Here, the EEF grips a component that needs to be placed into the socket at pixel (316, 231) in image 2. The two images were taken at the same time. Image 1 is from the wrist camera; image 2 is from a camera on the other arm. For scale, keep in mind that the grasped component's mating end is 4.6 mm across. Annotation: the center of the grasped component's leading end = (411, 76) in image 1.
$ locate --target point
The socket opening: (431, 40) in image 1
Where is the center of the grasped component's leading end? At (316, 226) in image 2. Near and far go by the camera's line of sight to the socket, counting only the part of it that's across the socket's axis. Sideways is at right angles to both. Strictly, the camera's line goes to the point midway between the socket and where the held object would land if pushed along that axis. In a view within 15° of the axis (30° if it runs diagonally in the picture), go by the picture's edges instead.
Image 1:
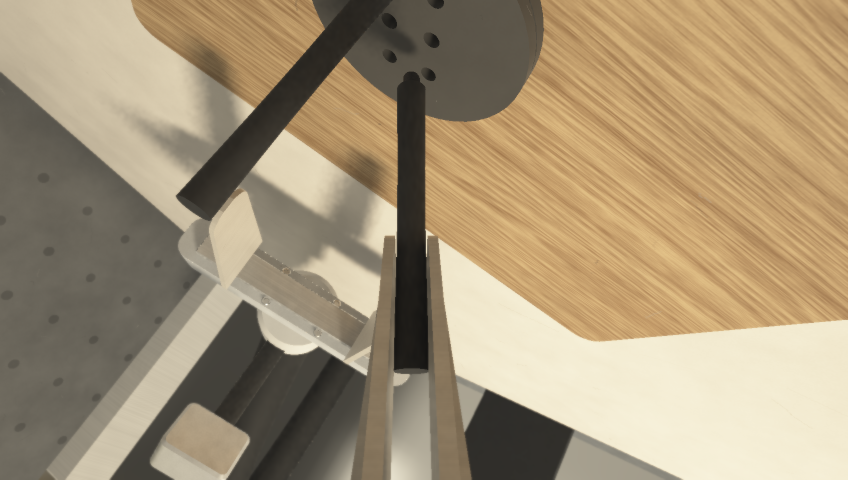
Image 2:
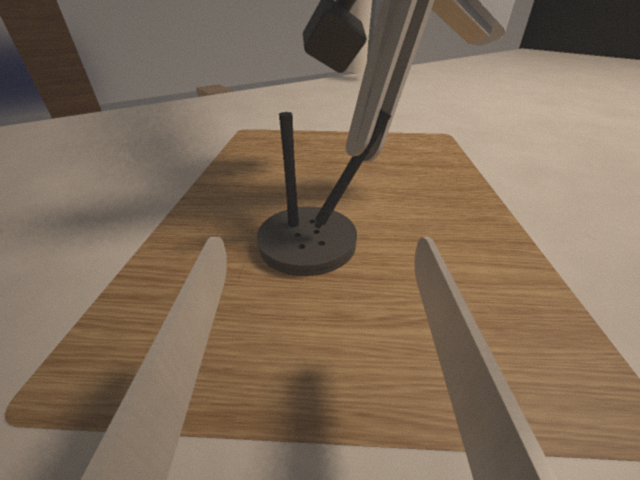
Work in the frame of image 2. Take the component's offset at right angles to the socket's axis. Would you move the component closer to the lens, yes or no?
No
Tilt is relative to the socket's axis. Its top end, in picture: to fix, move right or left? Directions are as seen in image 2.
left
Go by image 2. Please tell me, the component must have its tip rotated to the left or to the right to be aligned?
To the right.
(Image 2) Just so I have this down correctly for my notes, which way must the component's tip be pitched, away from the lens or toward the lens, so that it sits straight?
Away
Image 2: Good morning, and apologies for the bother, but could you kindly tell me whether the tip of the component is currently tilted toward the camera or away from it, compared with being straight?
Toward
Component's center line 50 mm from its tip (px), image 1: (411, 245)
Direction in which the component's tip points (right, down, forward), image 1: [-0.01, -0.92, 0.39]
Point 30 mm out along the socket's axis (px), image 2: (315, 192)
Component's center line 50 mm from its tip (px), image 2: (357, 158)
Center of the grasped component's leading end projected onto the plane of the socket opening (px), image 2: (317, 237)
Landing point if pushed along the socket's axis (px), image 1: (426, 55)
